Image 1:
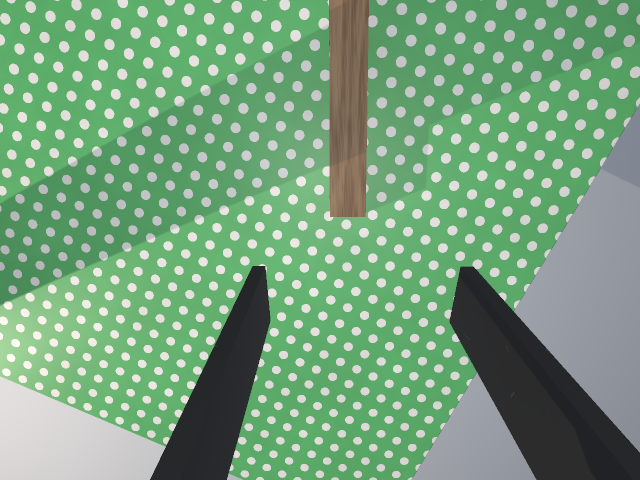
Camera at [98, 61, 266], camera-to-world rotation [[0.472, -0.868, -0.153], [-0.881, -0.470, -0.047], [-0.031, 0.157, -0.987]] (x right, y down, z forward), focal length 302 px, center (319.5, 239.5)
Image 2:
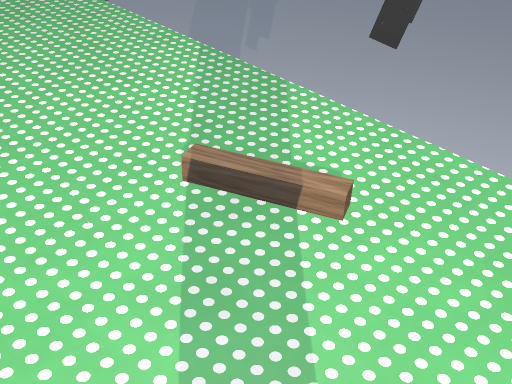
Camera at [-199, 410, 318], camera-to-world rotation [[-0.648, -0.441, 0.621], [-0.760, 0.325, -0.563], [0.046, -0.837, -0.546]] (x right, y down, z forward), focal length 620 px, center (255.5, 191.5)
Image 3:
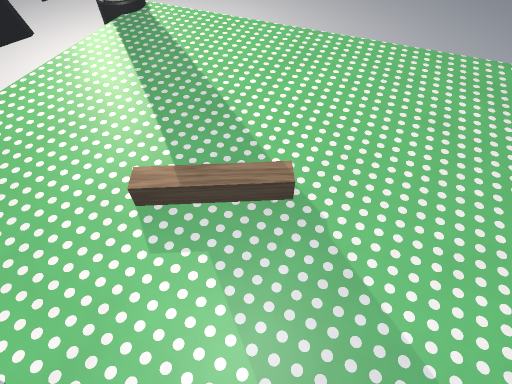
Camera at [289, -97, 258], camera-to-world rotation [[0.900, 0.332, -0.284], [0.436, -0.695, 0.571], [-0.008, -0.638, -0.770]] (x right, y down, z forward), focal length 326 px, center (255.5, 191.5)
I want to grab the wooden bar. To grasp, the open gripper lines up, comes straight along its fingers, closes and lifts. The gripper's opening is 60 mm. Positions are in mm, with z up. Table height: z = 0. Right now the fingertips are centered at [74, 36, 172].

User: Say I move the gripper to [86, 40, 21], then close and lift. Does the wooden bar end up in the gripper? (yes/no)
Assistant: yes
